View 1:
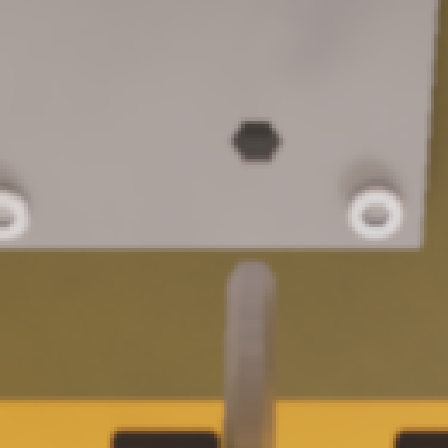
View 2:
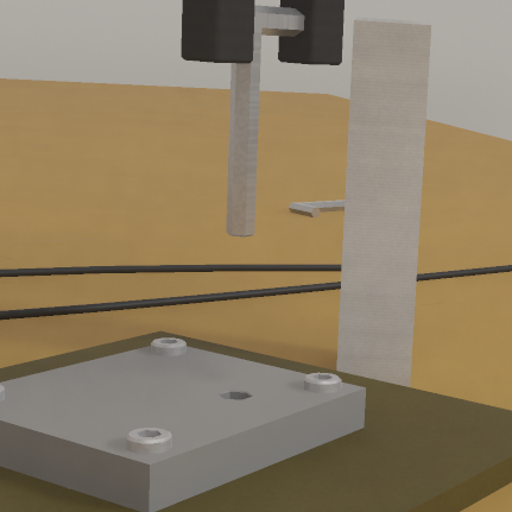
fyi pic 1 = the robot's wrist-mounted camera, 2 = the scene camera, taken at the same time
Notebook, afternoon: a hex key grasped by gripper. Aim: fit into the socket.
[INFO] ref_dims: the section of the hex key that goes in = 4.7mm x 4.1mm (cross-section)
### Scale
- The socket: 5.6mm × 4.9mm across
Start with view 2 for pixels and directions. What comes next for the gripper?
It's lined up and straight, so push it straight in.
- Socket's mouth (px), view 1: [256, 141]
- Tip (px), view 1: [252, 278]
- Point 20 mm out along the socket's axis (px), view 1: [255, 238]
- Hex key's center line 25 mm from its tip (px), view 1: [249, 437]
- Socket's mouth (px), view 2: [235, 394]
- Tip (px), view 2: [240, 234]
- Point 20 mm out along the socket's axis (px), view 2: [239, 278]
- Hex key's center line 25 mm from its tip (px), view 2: [245, 81]
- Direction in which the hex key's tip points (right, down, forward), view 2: [-0.06, 0.98, 0.17]
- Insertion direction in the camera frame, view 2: [-0.06, 0.98, 0.17]
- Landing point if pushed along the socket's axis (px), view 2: [234, 395]
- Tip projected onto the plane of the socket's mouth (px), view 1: [254, 141]
